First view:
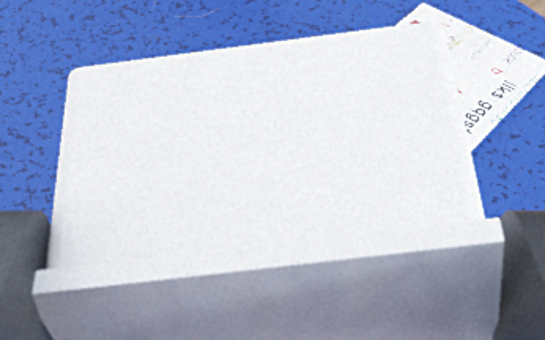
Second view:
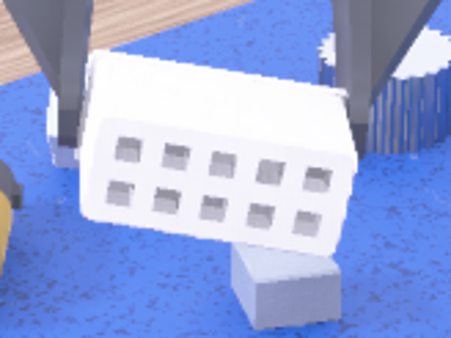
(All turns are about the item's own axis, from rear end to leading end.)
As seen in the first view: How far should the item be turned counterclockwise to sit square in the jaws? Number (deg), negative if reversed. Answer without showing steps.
-8
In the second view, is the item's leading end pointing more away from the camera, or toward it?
Toward
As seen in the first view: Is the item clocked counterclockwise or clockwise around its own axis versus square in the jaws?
Counterclockwise
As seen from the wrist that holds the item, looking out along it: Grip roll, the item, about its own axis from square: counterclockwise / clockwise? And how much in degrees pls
Counterclockwise, 8°
